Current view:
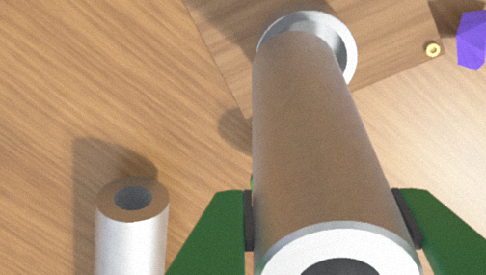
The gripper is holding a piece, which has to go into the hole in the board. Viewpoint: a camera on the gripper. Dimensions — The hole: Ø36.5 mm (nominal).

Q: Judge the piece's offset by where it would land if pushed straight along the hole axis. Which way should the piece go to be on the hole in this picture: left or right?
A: right
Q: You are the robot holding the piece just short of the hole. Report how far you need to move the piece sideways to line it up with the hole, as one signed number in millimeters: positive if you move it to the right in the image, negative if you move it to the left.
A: +6.4 mm
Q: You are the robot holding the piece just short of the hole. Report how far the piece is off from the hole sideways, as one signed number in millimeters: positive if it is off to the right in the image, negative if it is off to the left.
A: -6.4 mm
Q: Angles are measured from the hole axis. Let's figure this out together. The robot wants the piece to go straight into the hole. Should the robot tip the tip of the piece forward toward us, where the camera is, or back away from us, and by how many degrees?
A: Back away from us, 3 degrees.
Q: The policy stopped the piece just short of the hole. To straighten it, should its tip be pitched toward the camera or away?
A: Its tip should be pitched away from the camera.
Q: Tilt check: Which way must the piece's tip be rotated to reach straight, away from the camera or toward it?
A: The tip must be rotated 3° away from the camera.
